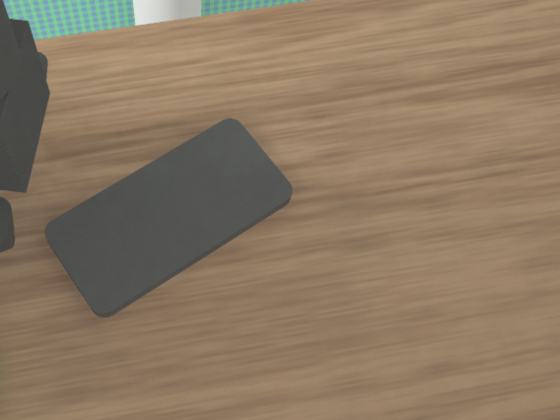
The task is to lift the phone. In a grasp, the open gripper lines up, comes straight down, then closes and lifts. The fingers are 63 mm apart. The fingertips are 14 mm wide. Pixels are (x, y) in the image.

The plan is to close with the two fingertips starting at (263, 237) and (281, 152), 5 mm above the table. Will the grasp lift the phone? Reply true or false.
false
